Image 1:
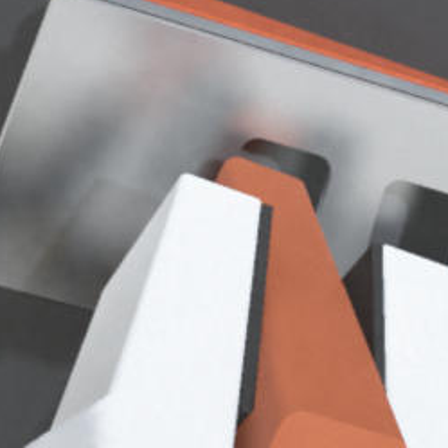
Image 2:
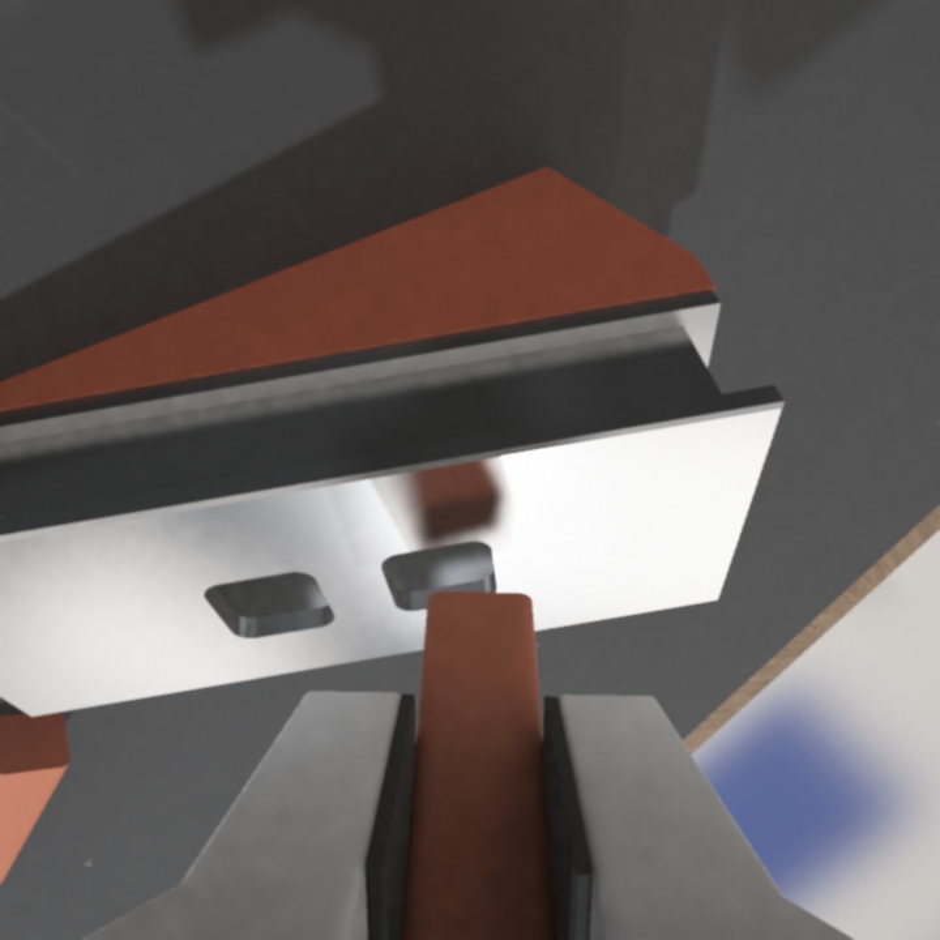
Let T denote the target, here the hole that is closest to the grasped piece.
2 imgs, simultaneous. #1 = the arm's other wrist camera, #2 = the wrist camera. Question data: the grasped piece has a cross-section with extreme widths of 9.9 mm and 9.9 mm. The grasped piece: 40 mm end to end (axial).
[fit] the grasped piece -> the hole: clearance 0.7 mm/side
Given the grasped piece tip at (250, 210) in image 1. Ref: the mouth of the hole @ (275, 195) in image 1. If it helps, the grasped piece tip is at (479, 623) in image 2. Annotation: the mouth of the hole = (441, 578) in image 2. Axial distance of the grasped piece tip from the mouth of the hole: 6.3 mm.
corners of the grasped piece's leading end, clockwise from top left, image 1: (228, 153), (309, 183), (271, 266), (188, 238)
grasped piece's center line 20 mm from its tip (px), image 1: (277, 317)
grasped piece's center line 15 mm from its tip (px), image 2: (478, 778)
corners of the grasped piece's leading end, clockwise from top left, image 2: (426, 591), (533, 592), (528, 653), (431, 652)
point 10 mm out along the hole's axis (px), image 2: (452, 667)
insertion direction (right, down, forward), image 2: [-0.13, -0.74, 0.66]
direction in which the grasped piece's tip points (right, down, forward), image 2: [0.02, -0.67, 0.74]
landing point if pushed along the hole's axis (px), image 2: (471, 569)
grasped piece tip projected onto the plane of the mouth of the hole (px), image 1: (248, 193)

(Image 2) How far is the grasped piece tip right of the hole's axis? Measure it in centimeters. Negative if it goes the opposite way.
0.3

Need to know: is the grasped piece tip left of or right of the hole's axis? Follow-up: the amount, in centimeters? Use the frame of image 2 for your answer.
0.3 cm right

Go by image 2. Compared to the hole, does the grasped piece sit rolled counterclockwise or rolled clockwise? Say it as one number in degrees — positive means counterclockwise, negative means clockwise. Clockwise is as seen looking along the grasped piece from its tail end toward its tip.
-6

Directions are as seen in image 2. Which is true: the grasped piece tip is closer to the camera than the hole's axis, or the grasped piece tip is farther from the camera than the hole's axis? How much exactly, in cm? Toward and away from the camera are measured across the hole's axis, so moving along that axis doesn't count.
0.1 cm closer

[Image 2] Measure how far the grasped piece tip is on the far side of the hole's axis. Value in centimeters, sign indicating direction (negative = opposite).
-0.1

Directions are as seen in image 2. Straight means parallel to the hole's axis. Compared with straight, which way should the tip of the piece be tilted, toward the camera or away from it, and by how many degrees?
Toward the camera, 7°

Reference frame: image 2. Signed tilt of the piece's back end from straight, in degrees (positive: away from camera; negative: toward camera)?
-7°
